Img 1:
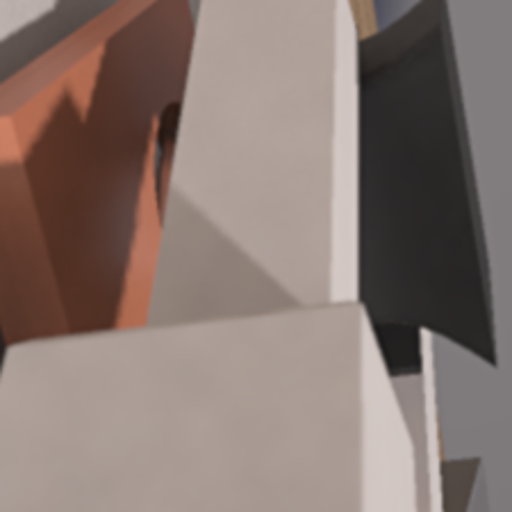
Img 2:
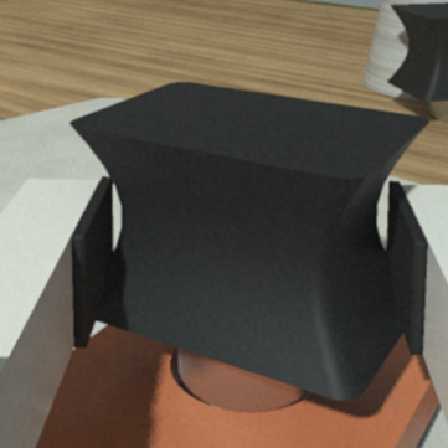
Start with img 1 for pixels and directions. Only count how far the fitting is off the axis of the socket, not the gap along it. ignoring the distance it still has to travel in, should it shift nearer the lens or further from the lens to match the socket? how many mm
further from the lens, 1.5 mm

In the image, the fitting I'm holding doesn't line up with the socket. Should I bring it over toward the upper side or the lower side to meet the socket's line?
upper
